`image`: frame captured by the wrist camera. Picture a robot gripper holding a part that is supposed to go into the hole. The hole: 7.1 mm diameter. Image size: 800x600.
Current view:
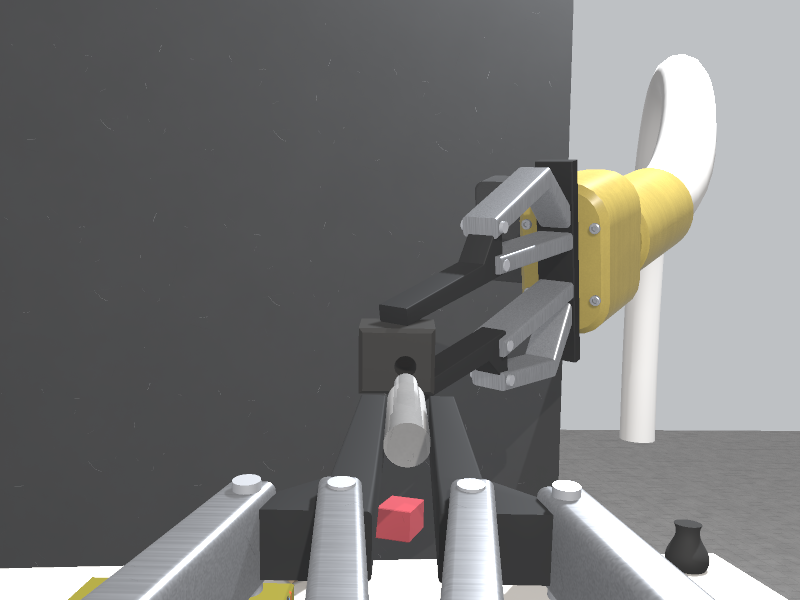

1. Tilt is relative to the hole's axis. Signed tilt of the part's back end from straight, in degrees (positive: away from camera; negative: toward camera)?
+3.2°

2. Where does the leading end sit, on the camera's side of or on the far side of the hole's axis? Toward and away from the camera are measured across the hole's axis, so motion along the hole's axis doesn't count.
Camera's side

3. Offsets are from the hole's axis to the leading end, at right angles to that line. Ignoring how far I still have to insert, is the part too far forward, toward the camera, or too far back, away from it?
It's too far forward.

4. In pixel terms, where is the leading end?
(405,384)

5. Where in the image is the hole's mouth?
(405,366)

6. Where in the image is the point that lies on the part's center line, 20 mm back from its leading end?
(406,412)

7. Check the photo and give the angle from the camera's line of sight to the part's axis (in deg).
20.2

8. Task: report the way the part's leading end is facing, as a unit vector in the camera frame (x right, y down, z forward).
[0.00, -0.22, 0.97]

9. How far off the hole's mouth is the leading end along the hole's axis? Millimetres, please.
34.0 mm

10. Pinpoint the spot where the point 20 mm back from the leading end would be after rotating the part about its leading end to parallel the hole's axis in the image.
(405,407)

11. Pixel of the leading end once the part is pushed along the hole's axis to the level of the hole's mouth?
(405,353)
